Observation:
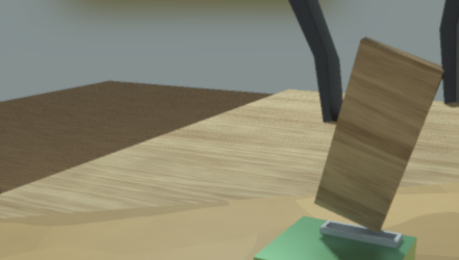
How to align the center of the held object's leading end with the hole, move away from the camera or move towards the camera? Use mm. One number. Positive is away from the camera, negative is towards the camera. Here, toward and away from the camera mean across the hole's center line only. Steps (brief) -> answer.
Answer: Leading end at [347, 215], hole at [360, 230]
Gap along the axis ≈ 5.9 mm
Pushed straight in, it lands at [347, 226]
Its miss has a component of 3.6 px away from the camera
Scale that way ≈ 0.81 px/mm
Offset = 3.6 / 0.81 = 4.4 mm
Answer: -4.4
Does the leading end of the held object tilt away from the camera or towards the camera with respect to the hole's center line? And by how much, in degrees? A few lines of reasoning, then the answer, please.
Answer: If it were straight, the held object would be seen about 67° from end-on
It's seen about 55° from end-on
Its tail end leans 67 - 55 = 12° towards the camera, so its leading end points away from the camera
Answer: away, 12 deg
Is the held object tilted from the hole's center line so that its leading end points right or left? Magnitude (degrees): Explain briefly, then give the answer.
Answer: Leading end at [347, 215]
50 mm back along its center line: [376, 130]
If it were straight, that would be at [350, 119]
The difference has a component of 26.2 px right
At about 2.16 px/mm, that's 26.2 / 2.16 = 12.1 mm
Its tail end leans asin(12.1 / 50) = 14° that way, so its leading end points left
Answer: left, 14 deg
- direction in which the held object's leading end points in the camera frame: [-0.23, 0.76, 0.60]
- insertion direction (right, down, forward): [-0.01, 0.91, 0.42]
